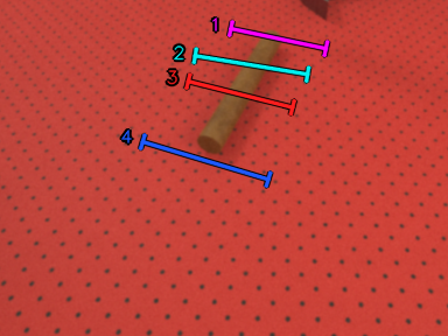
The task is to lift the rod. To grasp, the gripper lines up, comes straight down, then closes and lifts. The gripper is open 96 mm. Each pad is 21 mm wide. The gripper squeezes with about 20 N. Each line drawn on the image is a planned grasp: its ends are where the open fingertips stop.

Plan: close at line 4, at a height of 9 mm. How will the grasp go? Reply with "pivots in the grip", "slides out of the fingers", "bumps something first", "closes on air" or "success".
closes on air
